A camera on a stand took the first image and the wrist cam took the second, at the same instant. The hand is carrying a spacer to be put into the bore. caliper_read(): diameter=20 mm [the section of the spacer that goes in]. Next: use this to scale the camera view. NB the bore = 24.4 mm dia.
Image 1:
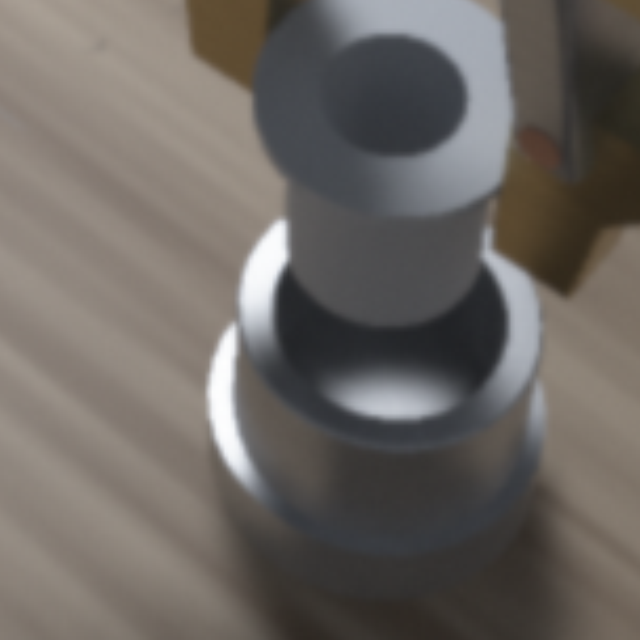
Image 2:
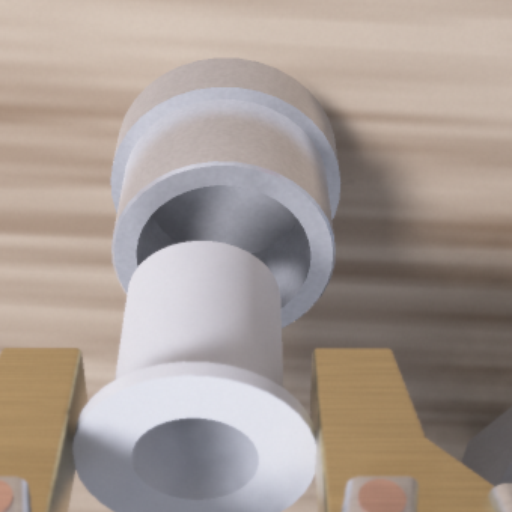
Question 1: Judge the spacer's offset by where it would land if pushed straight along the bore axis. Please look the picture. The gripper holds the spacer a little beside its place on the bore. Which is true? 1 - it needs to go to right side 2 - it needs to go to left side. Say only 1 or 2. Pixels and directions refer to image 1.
1
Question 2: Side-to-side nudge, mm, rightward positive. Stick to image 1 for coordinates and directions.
1.7 mm
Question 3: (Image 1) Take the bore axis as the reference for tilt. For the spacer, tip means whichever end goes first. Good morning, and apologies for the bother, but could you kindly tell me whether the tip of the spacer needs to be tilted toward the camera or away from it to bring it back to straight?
Toward
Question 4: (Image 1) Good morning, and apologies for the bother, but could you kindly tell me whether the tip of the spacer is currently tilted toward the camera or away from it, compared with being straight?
Away
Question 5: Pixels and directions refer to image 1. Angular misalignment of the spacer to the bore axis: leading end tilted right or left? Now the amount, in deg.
Right, 2 degrees
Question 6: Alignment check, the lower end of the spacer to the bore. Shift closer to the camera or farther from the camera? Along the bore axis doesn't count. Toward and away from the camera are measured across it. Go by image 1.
Closer
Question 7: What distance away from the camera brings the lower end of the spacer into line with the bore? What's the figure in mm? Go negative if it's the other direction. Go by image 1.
-1.9
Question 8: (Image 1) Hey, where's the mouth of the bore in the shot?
[389, 313]
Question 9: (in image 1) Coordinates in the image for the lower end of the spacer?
[383, 239]
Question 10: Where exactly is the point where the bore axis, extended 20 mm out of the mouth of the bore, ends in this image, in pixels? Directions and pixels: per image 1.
[405, 202]
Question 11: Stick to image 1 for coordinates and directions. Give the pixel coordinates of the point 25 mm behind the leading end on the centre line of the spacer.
[393, 101]
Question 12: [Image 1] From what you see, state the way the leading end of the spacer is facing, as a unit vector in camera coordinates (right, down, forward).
[0.09, 0.66, 0.75]
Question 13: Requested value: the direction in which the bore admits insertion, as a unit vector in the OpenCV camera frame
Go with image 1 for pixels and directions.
[0.05, 0.69, 0.72]
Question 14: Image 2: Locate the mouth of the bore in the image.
[223, 258]
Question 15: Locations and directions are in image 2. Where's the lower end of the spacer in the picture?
[204, 300]
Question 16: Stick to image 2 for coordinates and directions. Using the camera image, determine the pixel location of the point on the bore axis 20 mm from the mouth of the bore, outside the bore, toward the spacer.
[220, 355]
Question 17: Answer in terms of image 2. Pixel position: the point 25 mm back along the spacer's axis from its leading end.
[195, 451]
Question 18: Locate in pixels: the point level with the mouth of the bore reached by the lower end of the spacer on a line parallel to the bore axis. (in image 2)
[206, 253]
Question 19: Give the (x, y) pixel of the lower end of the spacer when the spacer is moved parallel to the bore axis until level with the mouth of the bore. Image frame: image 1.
[375, 294]
